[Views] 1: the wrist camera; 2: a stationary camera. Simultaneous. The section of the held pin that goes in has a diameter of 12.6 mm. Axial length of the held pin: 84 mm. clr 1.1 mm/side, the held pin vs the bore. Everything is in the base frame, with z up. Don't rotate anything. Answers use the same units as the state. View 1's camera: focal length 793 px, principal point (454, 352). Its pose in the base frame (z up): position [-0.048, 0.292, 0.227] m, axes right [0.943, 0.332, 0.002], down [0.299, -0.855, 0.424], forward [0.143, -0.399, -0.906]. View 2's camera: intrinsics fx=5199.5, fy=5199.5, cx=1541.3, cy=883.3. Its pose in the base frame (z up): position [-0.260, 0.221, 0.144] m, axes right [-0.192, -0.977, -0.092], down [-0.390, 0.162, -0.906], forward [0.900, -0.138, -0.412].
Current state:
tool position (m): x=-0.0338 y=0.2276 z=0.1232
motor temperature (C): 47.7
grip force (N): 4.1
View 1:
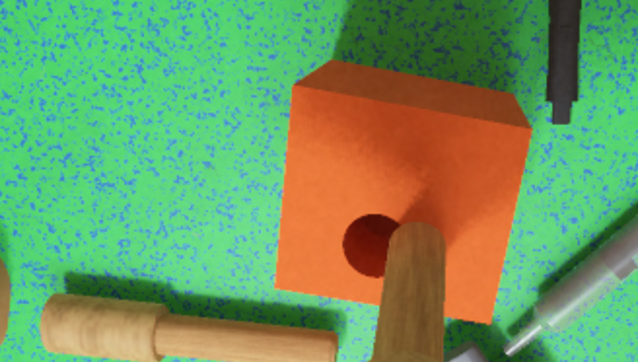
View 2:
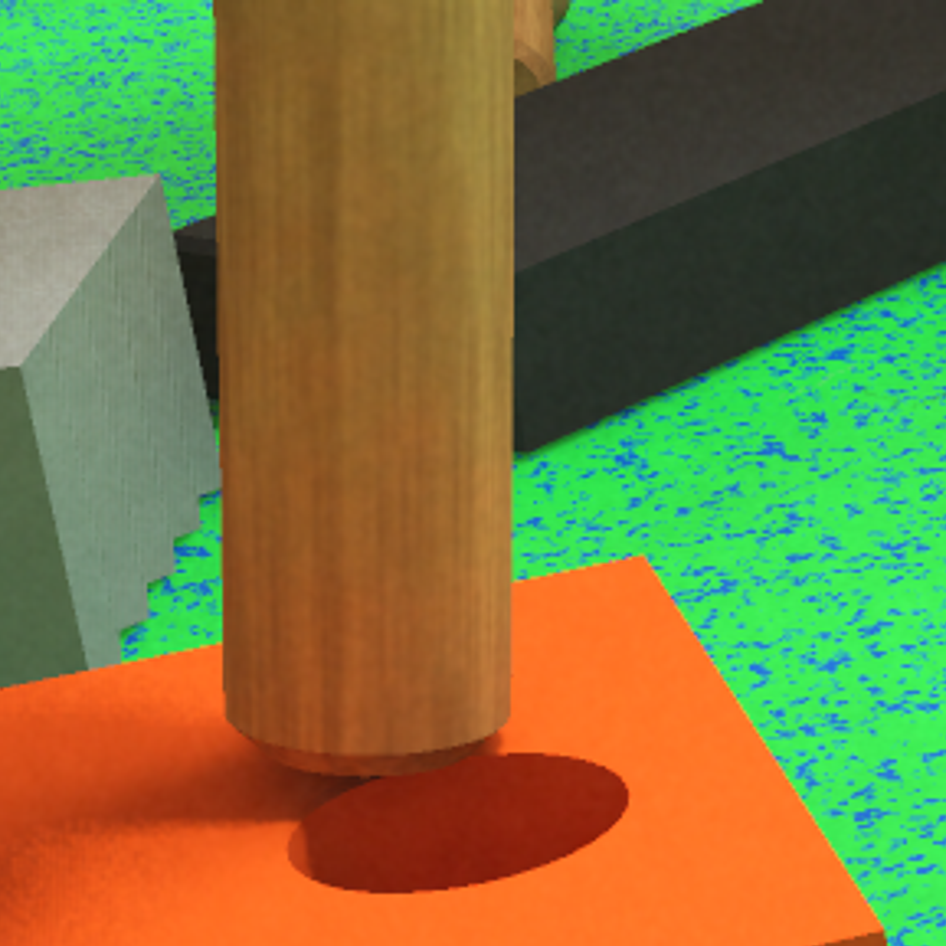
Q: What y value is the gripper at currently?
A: 0.2276 m
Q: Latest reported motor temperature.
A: 47.7 C
